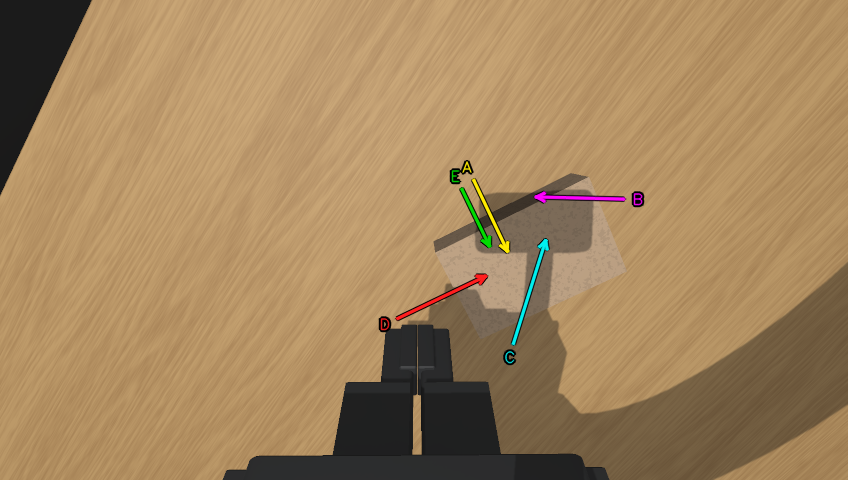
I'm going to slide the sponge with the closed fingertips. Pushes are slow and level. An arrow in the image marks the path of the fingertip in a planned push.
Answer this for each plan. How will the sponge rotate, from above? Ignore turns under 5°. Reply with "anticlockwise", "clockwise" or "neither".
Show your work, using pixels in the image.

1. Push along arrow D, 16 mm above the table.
Center of mass: [525, 255]
Path: [397, 318] to [485, 276]
The line of the push goes through the center of mass.
That leaves almost no lever to turn it.
Answer: neither
